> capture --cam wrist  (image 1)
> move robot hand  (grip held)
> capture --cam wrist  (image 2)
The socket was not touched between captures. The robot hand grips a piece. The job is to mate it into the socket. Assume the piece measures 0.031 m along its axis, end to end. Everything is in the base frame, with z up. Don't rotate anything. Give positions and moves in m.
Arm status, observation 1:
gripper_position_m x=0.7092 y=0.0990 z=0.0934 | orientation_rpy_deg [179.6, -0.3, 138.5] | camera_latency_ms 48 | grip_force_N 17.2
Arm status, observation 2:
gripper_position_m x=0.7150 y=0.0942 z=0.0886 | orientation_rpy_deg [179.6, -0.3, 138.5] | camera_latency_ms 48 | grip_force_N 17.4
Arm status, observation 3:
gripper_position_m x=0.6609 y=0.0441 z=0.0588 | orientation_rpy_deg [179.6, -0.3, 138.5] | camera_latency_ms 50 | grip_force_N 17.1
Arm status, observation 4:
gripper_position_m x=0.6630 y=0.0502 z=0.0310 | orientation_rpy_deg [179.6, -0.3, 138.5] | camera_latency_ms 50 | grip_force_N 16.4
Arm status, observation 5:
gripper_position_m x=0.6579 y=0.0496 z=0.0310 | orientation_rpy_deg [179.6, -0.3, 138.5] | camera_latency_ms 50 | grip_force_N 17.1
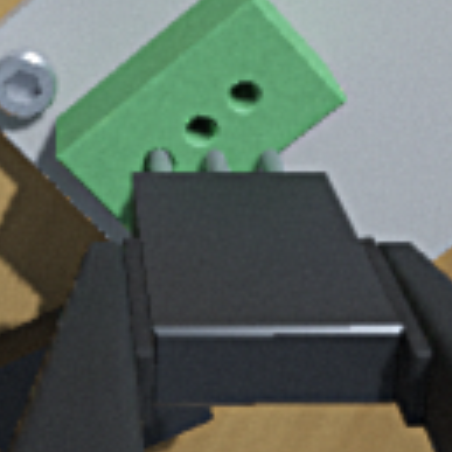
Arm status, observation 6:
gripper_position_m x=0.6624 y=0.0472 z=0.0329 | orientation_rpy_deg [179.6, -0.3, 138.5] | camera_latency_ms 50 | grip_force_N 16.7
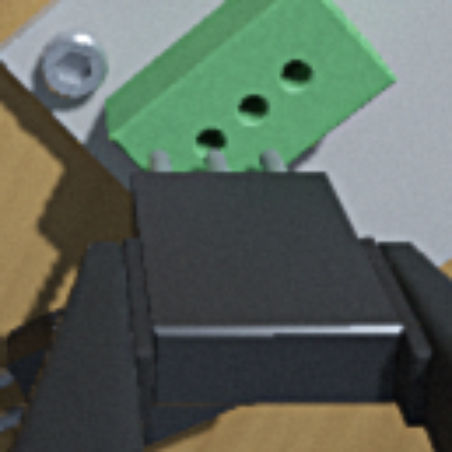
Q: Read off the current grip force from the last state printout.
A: 16.7 N
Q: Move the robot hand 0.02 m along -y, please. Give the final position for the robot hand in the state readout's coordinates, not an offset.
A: x=0.6624 y=0.0272 z=0.0329
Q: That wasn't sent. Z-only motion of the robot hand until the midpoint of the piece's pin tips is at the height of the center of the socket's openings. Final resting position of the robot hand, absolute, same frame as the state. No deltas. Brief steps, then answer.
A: Now at x=0.6624 y=0.0472 z=0.0329
Move by x=0.0000 y=0.0000 z=-0.0021
x: 0.6624 + 0.0000 = 0.6624
y: 0.0472 + 0.0000 = 0.0472
z: 0.0329 - 0.0021 = 0.0308
=> x=0.6624 y=0.0472 z=0.0308
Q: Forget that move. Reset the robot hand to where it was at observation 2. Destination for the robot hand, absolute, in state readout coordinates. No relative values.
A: x=0.7150 y=0.0942 z=0.0886
